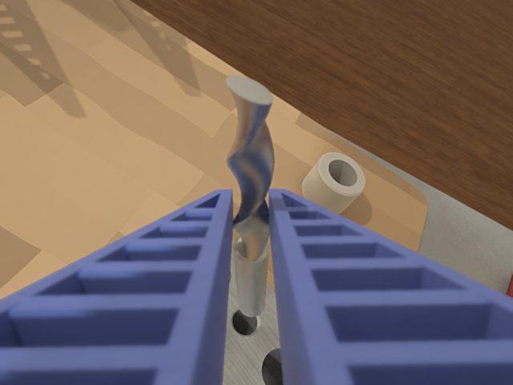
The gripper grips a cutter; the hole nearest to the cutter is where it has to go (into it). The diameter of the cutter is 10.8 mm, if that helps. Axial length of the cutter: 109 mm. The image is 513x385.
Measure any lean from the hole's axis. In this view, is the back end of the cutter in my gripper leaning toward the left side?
Yes
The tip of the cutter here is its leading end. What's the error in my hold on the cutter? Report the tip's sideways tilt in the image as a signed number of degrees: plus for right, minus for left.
20°
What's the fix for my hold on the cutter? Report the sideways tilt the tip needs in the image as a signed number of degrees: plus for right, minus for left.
-20°
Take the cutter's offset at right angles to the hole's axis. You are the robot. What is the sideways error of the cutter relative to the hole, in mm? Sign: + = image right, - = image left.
-4 mm
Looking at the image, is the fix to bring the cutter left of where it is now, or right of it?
The fix is to bring it right.
